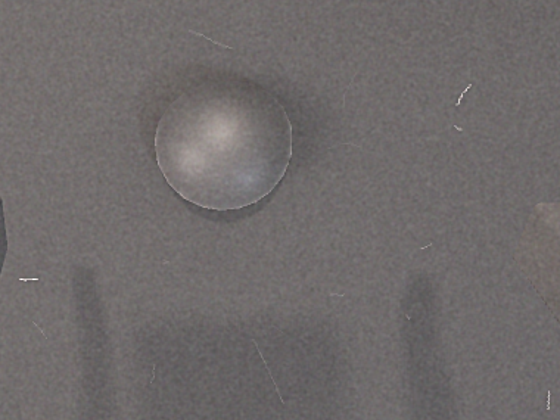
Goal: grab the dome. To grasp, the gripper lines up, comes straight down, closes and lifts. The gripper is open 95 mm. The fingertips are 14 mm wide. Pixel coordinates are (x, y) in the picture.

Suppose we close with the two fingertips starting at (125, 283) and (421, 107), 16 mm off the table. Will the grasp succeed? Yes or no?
No
